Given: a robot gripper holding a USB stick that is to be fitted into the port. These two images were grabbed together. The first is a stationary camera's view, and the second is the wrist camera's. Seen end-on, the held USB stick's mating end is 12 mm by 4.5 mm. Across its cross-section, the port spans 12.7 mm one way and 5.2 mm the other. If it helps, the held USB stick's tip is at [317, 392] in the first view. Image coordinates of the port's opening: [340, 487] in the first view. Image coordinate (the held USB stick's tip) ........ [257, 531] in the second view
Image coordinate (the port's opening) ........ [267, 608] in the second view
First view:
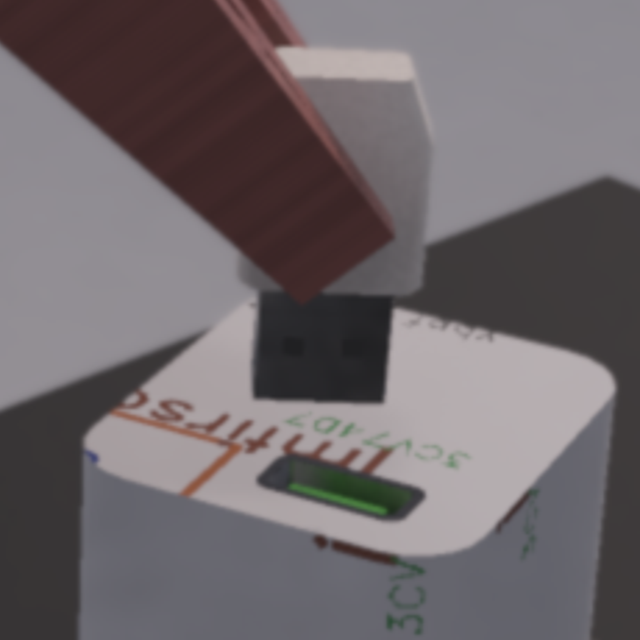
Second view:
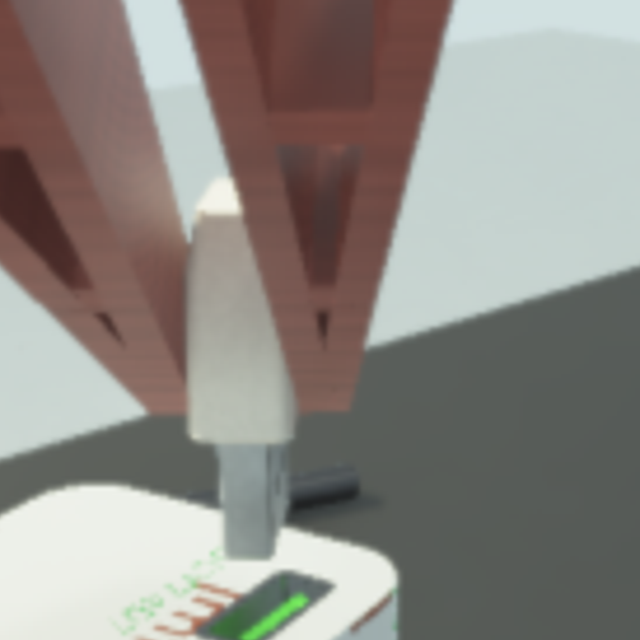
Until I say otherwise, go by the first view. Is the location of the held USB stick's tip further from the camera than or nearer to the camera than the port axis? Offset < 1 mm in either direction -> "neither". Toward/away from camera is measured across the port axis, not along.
neither
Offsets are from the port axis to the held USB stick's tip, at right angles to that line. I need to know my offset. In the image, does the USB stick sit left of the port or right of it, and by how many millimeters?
Left of it, 2.7 mm
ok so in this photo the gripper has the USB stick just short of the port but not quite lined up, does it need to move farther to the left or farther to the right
farther to the right
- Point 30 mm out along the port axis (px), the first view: [359, 185]
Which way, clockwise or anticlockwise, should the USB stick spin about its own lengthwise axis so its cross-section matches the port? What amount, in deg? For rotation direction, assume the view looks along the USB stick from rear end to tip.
29° clockwise
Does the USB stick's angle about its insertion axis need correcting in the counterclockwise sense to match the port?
No.
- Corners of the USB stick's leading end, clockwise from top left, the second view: [242, 503], [289, 504], [273, 561], [222, 560]
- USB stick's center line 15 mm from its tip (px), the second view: [250, 379]
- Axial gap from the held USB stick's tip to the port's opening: 9.7 mm
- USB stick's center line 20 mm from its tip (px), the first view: [333, 190]
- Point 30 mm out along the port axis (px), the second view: [248, 314]
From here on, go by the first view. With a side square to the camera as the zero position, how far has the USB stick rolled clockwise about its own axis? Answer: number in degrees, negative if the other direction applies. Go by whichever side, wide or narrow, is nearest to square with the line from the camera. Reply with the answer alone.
-6
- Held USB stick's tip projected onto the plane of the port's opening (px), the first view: [311, 487]
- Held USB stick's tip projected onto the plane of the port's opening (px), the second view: [263, 623]
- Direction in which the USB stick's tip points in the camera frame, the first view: [-0.06, 0.90, 0.43]
